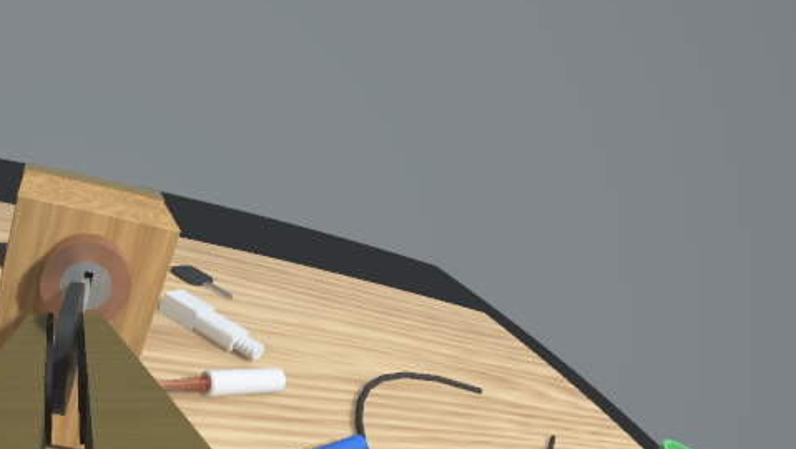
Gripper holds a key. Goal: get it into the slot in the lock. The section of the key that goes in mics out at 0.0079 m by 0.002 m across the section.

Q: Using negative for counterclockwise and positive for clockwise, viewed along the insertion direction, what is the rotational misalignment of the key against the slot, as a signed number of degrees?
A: -8°

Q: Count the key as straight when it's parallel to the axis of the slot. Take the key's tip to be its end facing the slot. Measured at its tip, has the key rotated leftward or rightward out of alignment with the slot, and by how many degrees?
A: Rightward, 8°

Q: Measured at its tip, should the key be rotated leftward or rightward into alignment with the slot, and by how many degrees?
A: Leftward, 8°

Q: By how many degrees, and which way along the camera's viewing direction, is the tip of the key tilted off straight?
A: 2° away from the camera

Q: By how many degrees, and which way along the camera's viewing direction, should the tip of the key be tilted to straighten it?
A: 2° toward the camera
